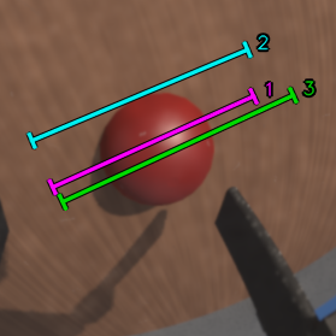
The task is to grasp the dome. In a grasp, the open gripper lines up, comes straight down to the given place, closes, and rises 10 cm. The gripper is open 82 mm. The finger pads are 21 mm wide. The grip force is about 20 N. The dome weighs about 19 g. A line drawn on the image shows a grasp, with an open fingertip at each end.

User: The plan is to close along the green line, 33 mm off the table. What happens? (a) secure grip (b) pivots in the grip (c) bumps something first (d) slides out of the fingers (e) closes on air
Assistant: e
